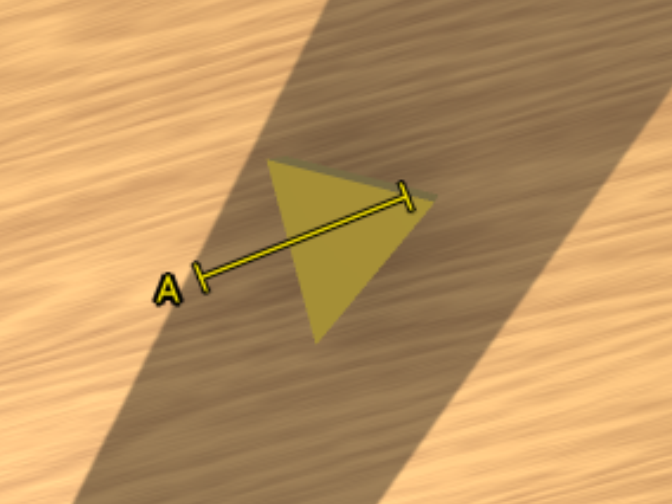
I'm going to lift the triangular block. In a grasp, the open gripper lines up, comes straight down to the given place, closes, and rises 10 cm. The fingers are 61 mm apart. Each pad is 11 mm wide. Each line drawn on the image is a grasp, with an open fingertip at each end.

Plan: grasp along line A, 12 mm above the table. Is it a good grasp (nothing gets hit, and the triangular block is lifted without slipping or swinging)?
No.
